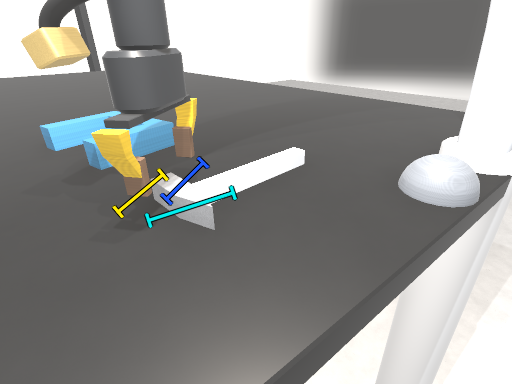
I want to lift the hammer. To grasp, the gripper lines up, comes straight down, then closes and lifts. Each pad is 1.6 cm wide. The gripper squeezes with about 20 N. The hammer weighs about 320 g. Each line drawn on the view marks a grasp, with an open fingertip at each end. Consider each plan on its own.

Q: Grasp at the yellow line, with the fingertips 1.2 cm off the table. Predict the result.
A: It slips out as the fingers close.

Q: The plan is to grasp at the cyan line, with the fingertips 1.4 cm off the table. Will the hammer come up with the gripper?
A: Yes
